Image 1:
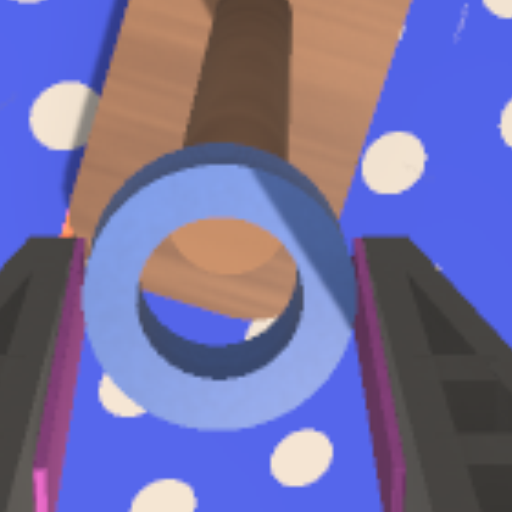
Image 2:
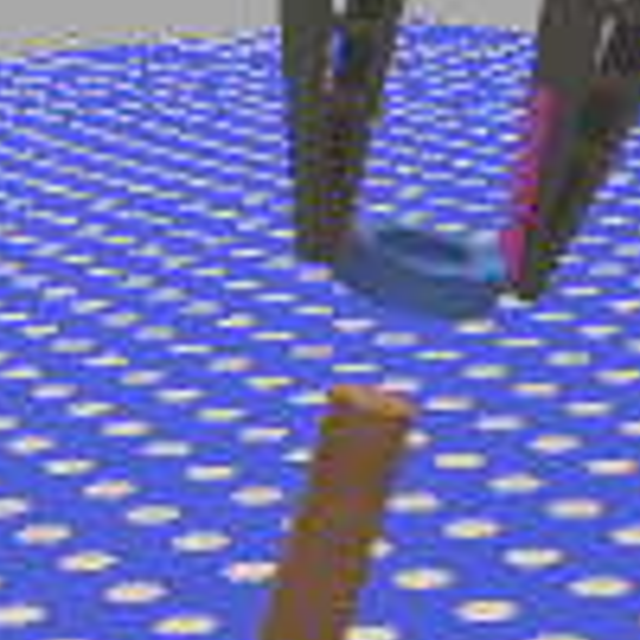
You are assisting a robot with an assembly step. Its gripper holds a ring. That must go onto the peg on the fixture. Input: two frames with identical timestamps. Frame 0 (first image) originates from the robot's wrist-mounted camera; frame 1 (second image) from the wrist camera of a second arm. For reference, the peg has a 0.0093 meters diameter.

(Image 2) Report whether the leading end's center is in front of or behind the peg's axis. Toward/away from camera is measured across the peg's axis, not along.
In front
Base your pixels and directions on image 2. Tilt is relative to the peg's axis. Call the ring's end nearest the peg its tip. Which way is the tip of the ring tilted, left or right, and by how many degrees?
Right, 3 degrees
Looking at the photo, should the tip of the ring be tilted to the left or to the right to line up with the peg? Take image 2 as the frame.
To the left.
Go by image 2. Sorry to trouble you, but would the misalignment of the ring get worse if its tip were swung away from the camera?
Yes
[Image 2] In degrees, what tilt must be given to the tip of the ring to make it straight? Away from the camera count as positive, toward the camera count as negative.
-6°
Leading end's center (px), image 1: (218, 268)
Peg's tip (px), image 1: (226, 217)
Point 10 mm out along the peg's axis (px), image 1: (218, 278)
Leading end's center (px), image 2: (413, 291)
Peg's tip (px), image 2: (373, 399)
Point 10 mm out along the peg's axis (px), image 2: (402, 307)
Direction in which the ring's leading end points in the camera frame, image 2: [-0.27, 0.92, 0.27]
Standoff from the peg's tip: 12.3 mm
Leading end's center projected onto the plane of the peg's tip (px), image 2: (377, 404)
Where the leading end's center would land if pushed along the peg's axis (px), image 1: (228, 194)
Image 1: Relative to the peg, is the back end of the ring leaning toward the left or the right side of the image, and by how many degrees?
Toward the right side, 5 degrees
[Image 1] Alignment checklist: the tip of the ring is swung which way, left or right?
left
